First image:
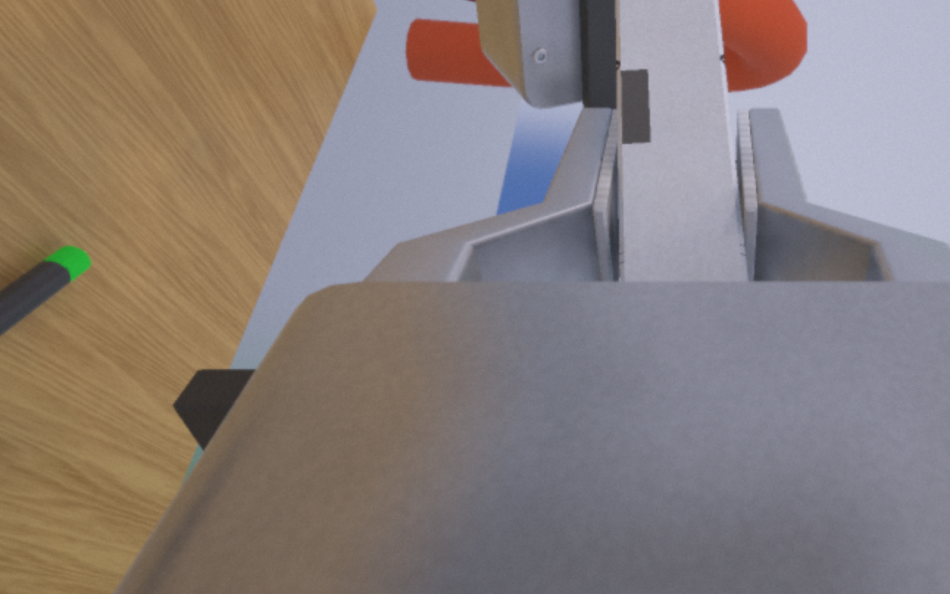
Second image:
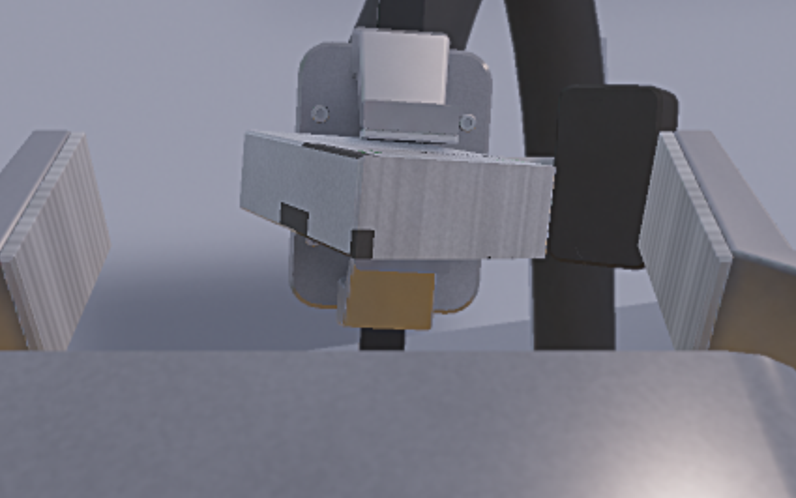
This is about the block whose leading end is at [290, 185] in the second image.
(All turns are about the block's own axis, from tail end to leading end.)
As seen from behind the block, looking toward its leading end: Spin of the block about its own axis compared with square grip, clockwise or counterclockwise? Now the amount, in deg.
counterclockwise, 4°
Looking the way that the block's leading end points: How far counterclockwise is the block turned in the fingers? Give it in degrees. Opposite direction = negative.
+4
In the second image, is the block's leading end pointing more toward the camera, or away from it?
toward
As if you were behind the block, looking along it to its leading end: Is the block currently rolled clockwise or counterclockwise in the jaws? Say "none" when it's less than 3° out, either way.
counterclockwise
